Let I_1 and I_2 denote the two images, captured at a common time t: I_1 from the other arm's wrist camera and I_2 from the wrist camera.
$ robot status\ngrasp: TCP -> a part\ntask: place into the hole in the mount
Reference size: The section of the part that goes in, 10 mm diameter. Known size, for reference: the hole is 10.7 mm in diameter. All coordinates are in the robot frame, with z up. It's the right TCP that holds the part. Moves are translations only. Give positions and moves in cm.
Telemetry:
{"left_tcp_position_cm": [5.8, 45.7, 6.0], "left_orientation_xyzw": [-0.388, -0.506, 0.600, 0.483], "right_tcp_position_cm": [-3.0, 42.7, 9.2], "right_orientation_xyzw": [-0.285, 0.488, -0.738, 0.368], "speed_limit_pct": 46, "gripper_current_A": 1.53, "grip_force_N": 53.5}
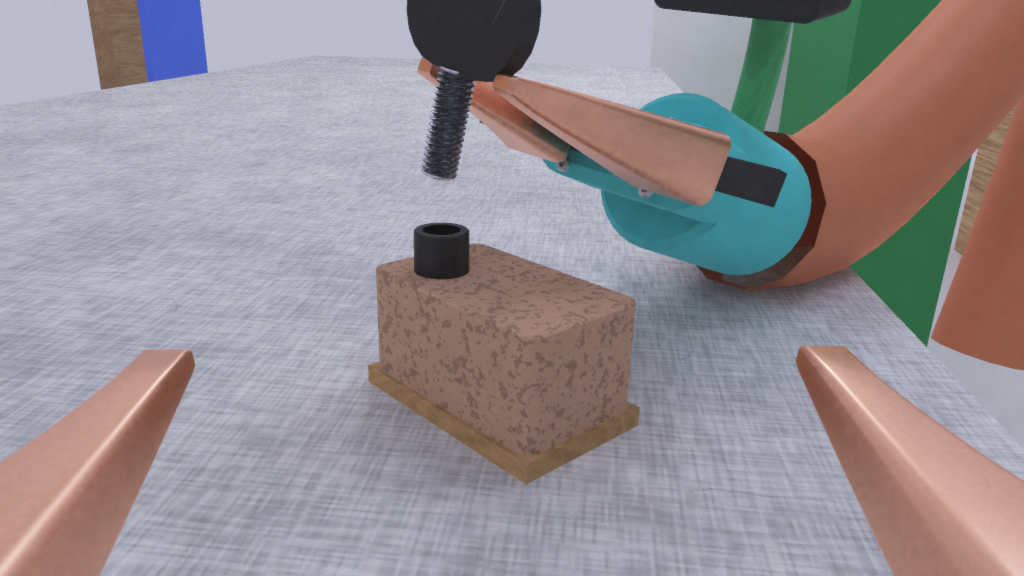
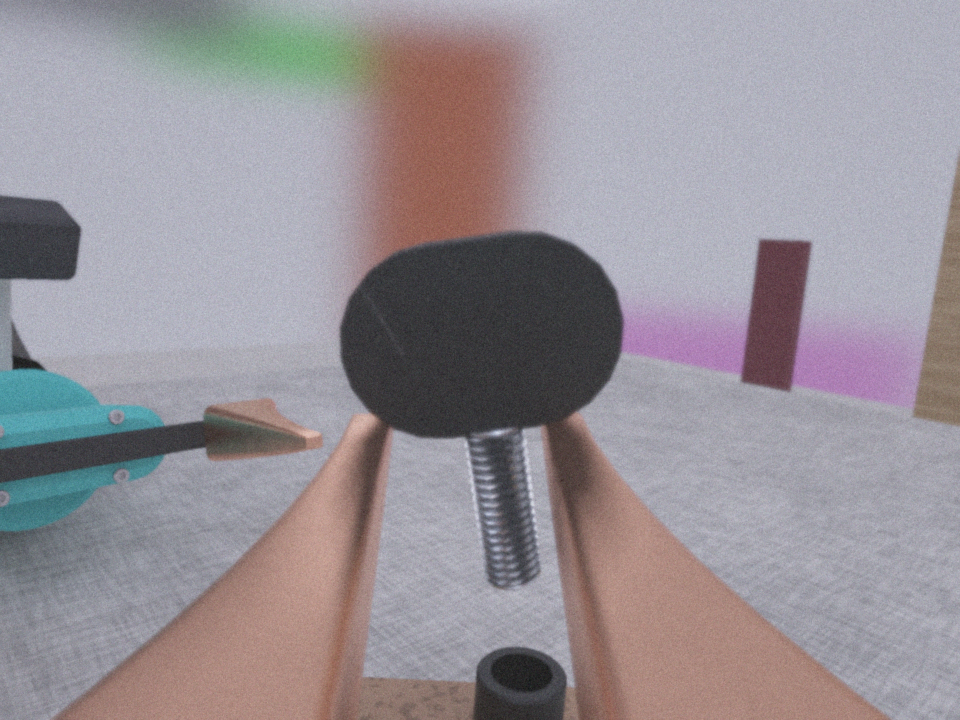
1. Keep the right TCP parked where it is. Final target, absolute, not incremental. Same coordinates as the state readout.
[-3.0, 42.7, 9.2]
